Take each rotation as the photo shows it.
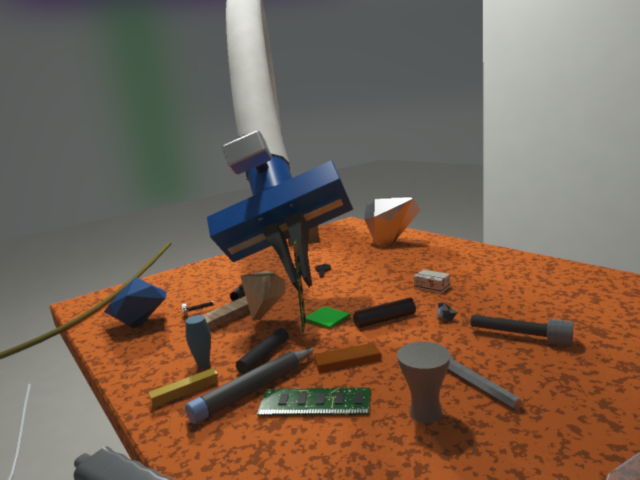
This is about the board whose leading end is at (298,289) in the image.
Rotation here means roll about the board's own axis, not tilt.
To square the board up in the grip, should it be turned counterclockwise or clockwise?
Counterclockwise
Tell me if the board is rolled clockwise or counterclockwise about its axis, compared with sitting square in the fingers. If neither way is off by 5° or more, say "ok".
Clockwise
